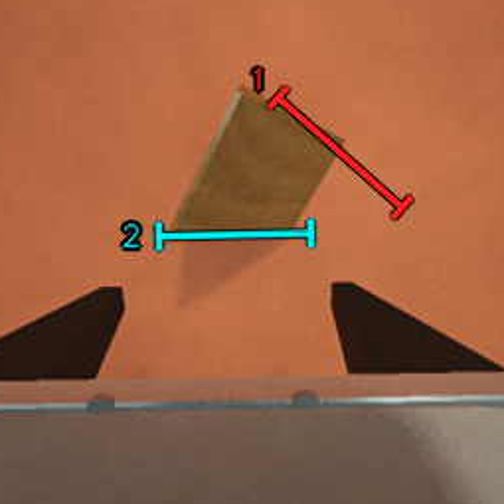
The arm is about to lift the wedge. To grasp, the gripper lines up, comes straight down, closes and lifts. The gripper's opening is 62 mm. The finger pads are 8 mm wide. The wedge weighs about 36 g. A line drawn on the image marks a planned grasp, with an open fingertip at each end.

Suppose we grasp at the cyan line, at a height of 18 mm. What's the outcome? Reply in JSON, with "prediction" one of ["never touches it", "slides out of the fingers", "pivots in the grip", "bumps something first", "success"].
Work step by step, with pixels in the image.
Open fingertips: (158, 236) and (310, 233)
Way in: clear.
The fingers overlap it by 9 mm from their tips.
They meet a corner or a slope.
That's too steep for friction to hold.
Answer: {"prediction": "slides out of the fingers"}
